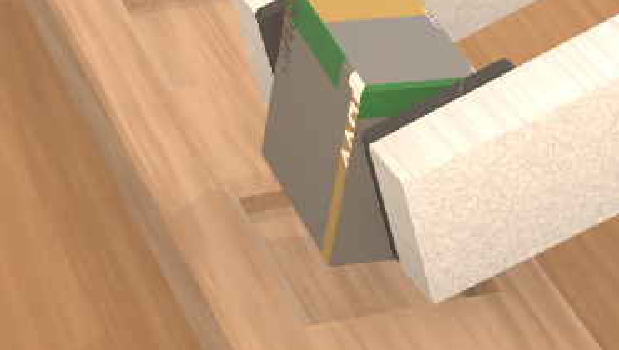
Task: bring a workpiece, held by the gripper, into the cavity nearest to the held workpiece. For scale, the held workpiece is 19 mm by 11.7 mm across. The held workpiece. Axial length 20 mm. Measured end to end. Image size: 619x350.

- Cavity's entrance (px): (354, 234)
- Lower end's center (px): (349, 205)
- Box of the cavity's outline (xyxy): [237, 159, 480, 315]
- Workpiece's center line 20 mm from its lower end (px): (384, 28)
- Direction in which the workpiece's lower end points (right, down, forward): [-0.08, 0.78, 0.63]
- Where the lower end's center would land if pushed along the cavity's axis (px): (348, 234)
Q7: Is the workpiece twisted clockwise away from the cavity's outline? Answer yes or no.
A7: No
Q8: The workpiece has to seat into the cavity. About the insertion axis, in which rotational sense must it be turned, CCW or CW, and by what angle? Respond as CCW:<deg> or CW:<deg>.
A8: CW:2
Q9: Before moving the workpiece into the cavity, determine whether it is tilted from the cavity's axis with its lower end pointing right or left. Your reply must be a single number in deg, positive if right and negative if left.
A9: -8
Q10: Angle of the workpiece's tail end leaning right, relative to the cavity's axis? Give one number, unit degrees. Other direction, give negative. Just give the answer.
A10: 8
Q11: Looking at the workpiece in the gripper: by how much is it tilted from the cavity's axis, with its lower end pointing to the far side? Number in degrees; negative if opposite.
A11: 1
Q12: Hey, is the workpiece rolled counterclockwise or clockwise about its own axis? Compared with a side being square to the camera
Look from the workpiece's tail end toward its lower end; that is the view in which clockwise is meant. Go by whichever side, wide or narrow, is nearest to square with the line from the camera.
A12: Counterclockwise
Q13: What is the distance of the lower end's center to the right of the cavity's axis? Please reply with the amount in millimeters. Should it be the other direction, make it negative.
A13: -0.6
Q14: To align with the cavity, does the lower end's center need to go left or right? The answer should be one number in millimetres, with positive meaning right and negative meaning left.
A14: 0.6
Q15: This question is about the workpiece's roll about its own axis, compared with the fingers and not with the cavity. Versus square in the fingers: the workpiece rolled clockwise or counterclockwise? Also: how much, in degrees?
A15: Clockwise, 7°
